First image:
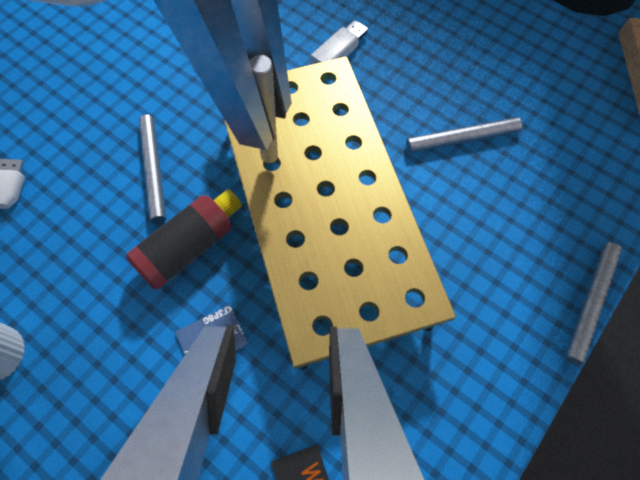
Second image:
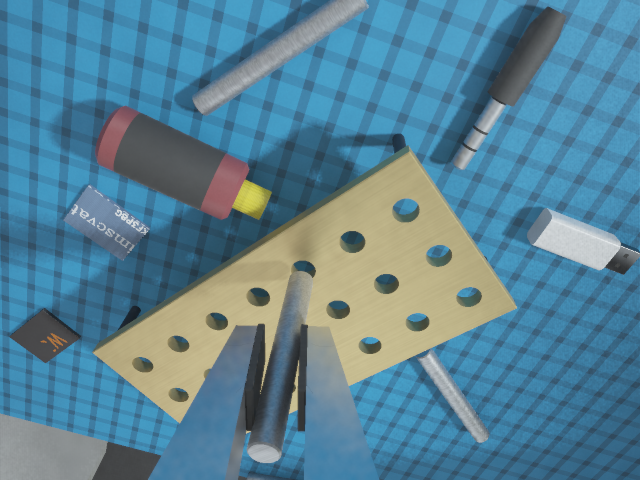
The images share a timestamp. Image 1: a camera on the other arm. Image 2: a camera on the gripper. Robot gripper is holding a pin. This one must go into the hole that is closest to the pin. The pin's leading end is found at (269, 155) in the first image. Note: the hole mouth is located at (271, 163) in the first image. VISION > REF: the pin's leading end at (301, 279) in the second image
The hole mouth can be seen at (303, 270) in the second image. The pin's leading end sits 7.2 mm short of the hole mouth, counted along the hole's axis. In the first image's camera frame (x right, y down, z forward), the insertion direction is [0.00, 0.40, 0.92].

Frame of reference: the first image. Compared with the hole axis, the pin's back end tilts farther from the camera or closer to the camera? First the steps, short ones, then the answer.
If it were straight, the pin would be seen about 33° from end-on
It's seen about 30° from end-on
Its back end leans 33 - 30 = 3° closer to the camera, so its tip points farther from the camera
Final answer: Closer
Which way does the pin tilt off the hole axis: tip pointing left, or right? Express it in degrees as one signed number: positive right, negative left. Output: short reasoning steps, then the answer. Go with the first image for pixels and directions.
Tip at (269, 155)
50 mm back along its center line: (263, 98)
If it were straight, that would be at (259, 93)
The difference has a component of 3.4 px right
At about 2.26 px/mm, that's 3.4 / 2.26 = 1.5 mm
Its back end leans asin(1.5 / 50) = 2° that way, so its tip points left
Final answer: -2
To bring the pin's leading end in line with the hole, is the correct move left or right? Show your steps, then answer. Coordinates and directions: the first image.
Tip at (269, 155), hole at (271, 163)
Gap along the axis ≈ 7.2 mm
Pushed straight in, it lands at (270, 163)
Its miss has a component of 1.3 px left
Scale that way ≈ 1.84 px/mm
Offset = 1.3 / 1.84 = 0.7 mm
Final answer: Right
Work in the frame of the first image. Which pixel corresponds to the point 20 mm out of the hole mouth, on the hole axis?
(268, 142)
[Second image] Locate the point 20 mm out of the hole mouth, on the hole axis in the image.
(297, 302)
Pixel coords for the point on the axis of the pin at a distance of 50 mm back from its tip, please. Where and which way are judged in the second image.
(278, 383)
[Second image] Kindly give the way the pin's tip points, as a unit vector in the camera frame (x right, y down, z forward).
[0.11, -0.56, 0.82]
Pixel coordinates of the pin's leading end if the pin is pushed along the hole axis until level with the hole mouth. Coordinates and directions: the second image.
(303, 269)
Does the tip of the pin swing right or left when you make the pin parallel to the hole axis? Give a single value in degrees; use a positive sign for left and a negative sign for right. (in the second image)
2
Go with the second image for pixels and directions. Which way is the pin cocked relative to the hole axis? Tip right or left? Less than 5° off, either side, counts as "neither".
neither
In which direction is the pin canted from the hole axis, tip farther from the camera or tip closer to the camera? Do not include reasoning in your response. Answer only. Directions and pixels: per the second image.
Closer
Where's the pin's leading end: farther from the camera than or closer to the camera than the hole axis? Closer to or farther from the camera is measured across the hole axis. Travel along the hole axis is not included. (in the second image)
Closer
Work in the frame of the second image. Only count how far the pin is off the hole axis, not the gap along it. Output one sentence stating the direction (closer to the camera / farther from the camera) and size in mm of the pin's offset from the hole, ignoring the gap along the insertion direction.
The pin is 0.8 mm closer to the camera.
